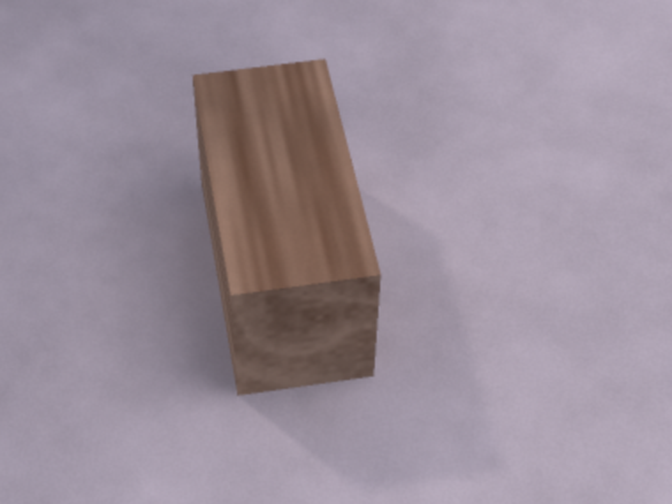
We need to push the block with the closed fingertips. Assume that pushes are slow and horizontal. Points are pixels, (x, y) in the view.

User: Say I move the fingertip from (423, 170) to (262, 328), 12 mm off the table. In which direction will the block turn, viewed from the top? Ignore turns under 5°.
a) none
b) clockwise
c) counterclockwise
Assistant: b
